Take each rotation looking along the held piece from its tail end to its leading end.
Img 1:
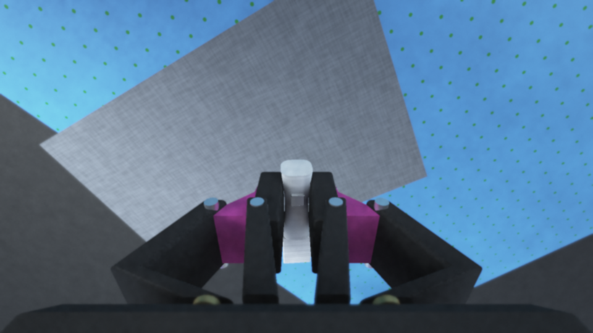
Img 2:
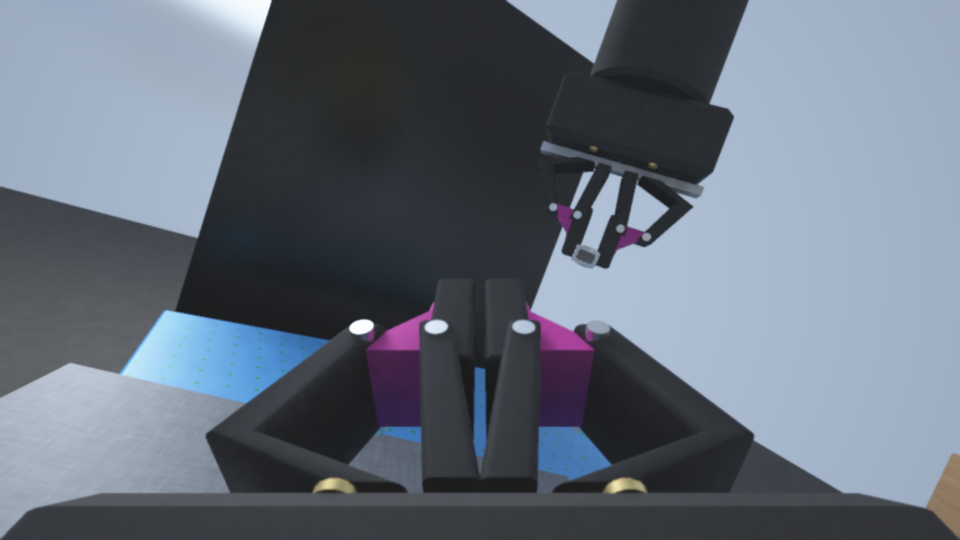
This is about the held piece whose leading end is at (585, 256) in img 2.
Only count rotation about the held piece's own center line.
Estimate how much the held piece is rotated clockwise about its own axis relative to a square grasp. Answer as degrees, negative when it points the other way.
-4
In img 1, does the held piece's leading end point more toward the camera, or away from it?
Away
